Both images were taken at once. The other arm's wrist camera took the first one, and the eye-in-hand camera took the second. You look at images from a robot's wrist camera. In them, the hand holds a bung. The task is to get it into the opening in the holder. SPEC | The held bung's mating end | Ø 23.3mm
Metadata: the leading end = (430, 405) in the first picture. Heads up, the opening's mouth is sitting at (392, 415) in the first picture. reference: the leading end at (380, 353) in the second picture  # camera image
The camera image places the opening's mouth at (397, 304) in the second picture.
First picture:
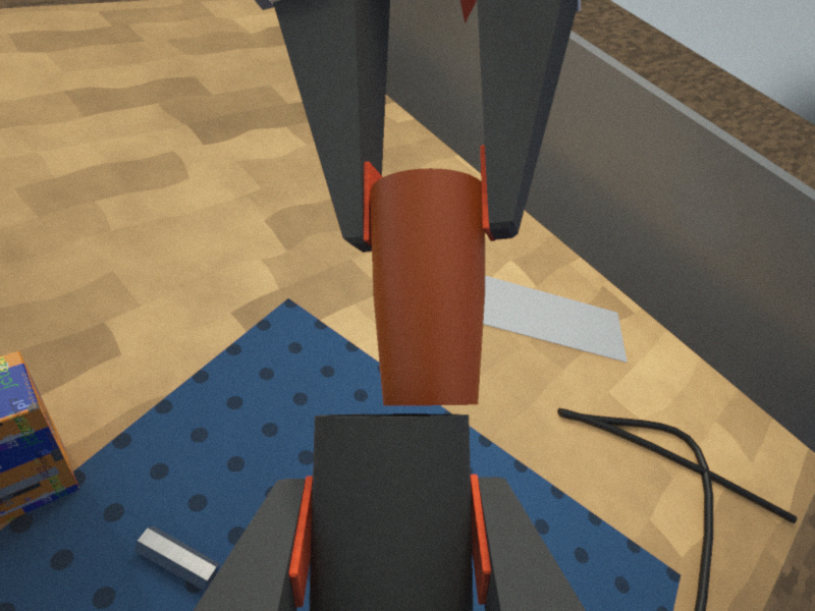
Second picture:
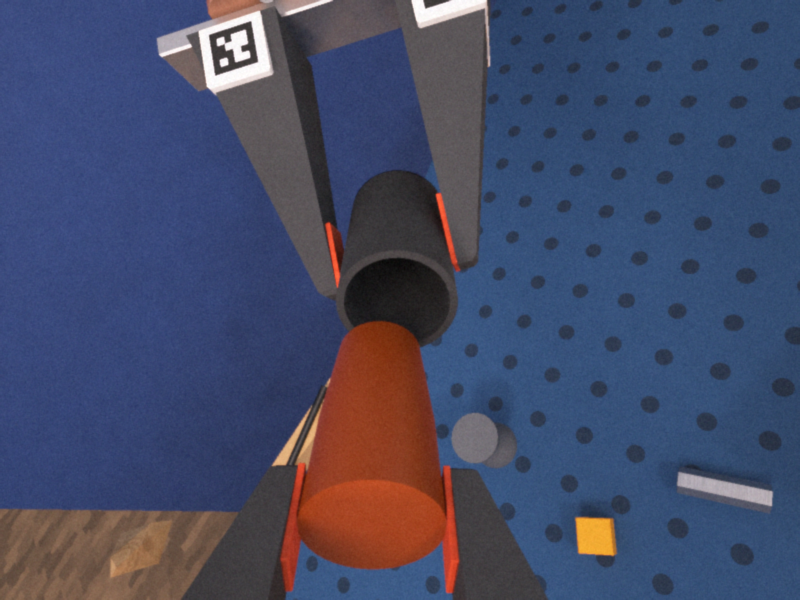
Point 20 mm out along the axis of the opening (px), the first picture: (392, 305)
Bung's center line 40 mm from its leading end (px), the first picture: (427, 215)
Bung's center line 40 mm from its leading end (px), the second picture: (373, 501)
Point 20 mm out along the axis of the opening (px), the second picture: (396, 362)
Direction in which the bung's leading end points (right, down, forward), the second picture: [-0.02, -0.55, 0.83]
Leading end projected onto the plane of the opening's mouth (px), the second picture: (380, 349)
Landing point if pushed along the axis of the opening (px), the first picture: (430, 413)
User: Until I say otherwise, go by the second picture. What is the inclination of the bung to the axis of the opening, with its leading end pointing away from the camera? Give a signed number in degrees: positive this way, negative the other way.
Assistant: 0.4
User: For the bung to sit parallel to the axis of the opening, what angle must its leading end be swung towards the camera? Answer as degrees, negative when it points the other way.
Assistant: 0.4
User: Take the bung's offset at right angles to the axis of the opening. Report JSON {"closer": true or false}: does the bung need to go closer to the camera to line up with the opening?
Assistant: {"closer": true}
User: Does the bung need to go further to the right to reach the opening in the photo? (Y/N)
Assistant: Y
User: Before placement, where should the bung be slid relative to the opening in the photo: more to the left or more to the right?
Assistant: It should be slid more to the right.
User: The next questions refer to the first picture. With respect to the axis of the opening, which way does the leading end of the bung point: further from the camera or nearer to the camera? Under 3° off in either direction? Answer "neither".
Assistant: neither
